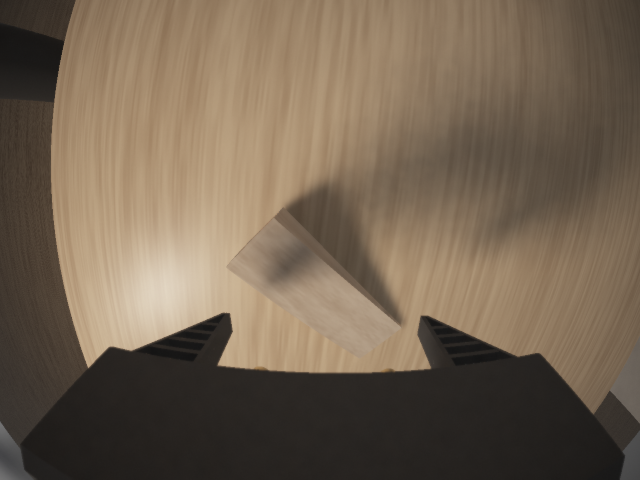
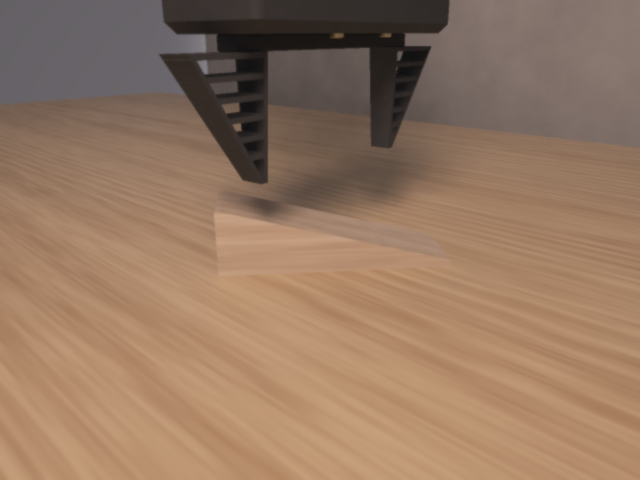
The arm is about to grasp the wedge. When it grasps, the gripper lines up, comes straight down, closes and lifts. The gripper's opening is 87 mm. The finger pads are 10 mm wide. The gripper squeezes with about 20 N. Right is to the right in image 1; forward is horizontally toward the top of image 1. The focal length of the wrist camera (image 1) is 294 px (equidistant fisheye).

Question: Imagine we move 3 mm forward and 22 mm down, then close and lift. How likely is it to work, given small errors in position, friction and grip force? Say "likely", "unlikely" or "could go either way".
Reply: unlikely

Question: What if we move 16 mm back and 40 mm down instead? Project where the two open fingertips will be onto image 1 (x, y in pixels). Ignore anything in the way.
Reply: (253, 309) and (397, 312)

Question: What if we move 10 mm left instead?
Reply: (211, 320) and (398, 326)

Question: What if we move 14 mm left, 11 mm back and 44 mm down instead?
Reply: (233, 298) and (375, 302)

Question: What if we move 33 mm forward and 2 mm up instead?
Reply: (221, 257) and (429, 259)

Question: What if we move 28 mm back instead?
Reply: (239, 367) and (410, 369)

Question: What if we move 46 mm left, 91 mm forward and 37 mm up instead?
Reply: (64, 127) and (315, 89)
